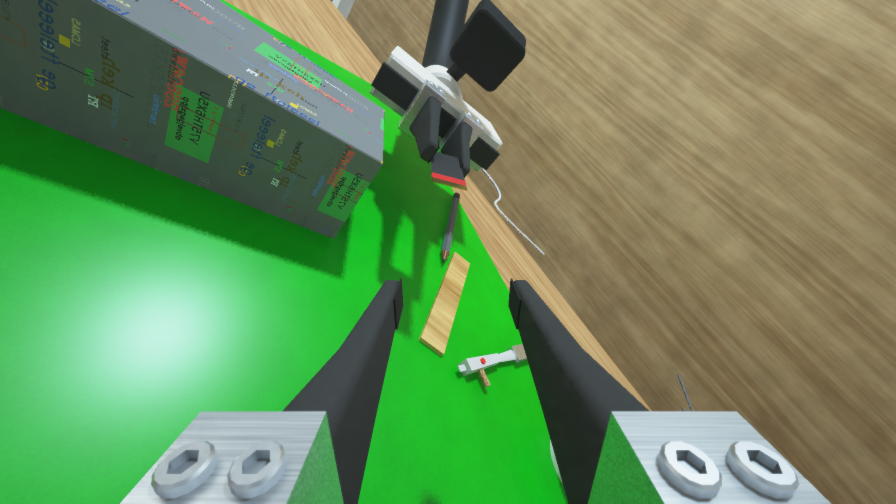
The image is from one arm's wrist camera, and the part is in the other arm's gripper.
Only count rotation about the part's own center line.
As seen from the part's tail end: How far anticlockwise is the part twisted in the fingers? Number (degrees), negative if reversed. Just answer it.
-20.0
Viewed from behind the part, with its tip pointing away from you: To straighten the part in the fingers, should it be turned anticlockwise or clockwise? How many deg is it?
anticlockwise, 20.0°
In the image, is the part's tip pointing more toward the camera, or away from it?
toward
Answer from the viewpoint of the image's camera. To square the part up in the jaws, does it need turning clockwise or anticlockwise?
clockwise
